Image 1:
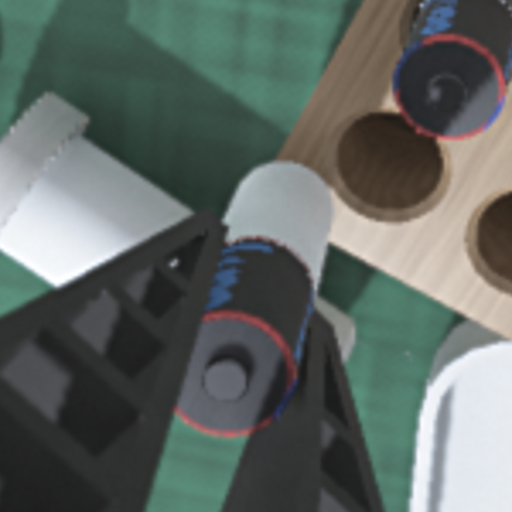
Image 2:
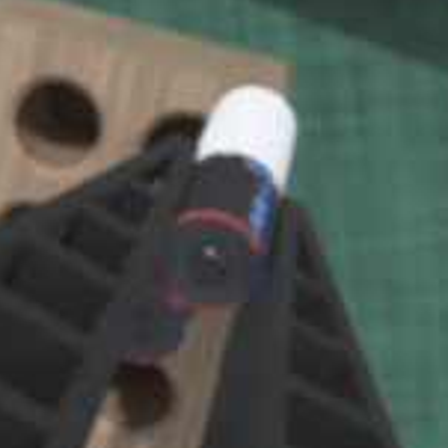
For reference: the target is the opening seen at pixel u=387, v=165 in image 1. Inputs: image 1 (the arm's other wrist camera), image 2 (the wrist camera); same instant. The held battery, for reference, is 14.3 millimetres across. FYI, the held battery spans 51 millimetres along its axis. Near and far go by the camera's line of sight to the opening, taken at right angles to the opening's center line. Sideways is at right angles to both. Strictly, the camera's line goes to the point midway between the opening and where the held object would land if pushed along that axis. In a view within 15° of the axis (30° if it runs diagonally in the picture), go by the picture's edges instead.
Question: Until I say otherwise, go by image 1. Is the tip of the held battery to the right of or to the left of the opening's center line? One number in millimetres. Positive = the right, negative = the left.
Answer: -11.1
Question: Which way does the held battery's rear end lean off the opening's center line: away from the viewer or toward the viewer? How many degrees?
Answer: 9 degrees toward
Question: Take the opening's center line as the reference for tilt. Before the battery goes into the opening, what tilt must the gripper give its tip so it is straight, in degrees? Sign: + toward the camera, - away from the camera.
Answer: +9°
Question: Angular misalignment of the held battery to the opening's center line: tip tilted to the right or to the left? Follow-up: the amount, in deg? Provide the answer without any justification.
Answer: 4 degrees left
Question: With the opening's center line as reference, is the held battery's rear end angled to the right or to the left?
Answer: right
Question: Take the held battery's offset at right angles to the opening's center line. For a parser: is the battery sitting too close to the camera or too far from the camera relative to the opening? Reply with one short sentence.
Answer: It is too far from the camera.
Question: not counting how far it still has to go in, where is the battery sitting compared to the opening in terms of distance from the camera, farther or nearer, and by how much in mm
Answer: farther, 9.5 mm
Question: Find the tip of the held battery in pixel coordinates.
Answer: [284, 208]
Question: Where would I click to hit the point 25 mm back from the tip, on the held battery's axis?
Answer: [259, 279]
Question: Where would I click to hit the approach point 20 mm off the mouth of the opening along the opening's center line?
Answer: [363, 231]
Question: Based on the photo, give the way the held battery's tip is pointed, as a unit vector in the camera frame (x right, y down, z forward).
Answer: [0.00, -0.19, 0.98]
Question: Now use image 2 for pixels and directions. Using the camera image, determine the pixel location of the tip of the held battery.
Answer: [253, 127]
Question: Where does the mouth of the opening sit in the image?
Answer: [184, 161]
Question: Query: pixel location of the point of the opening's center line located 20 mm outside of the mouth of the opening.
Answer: [172, 191]
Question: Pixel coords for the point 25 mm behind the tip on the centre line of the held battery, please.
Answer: [233, 186]
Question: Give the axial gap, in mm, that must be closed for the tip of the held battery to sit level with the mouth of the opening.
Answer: 6.7 mm
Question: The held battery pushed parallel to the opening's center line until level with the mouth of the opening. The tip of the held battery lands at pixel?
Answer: [254, 119]
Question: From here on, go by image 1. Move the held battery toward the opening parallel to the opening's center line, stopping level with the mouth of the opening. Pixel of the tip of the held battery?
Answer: [294, 187]
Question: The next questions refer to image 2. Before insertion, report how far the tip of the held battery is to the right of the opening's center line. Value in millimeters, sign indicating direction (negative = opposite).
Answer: 12.5
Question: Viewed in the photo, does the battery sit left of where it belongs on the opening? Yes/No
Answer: No
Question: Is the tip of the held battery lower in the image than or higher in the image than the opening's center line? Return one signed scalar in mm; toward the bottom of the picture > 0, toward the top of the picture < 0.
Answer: -7.6
